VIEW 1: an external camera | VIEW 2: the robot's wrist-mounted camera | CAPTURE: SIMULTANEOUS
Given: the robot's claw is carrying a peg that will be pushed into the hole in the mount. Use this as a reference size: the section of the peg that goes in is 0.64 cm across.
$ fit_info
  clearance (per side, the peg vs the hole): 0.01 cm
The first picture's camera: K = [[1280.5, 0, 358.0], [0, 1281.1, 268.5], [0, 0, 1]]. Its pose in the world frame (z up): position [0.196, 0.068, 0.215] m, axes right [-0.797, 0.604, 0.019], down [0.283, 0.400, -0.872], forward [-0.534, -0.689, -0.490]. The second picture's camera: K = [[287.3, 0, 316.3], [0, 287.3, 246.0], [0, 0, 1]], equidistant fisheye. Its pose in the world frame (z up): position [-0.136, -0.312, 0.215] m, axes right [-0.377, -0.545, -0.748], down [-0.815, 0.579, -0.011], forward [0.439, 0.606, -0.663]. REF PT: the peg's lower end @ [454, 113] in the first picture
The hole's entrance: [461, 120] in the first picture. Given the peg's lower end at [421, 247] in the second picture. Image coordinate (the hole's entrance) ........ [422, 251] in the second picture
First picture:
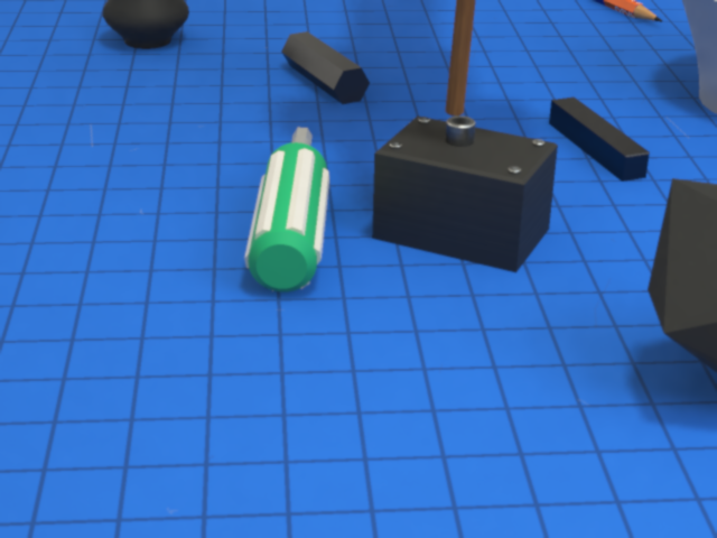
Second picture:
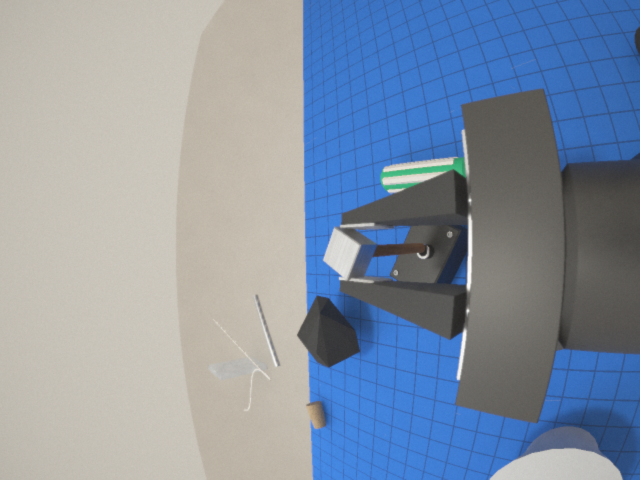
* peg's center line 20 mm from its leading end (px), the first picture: [459, 58]
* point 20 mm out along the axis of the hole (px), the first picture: [464, 66]
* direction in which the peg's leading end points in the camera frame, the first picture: [-0.06, 0.86, 0.50]
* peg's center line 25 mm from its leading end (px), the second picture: [401, 249]
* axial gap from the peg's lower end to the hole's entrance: 2.8 mm
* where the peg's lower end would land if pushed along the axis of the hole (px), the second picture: [423, 247]
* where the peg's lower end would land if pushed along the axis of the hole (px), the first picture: [453, 120]
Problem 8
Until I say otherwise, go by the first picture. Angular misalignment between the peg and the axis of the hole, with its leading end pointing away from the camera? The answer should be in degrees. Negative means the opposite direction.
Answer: +1
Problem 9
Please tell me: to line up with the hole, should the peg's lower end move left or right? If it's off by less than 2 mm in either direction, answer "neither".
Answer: right
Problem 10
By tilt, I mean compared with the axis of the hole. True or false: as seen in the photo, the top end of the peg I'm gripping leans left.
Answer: False
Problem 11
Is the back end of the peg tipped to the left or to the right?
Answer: right
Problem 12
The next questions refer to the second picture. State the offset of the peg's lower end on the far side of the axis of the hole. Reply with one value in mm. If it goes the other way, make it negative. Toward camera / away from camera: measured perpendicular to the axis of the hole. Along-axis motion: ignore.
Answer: -0.3
